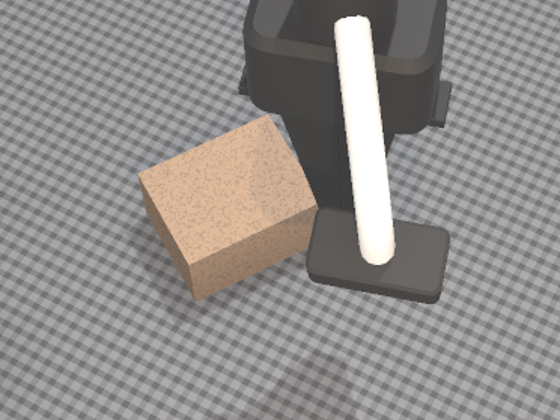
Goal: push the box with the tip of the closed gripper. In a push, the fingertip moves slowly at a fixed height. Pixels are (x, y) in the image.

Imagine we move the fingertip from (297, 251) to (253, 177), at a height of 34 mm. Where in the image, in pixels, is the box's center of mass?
(232, 207)

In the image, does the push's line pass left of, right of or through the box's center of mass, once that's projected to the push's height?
Right of it

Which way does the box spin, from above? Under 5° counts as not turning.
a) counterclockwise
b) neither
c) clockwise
a
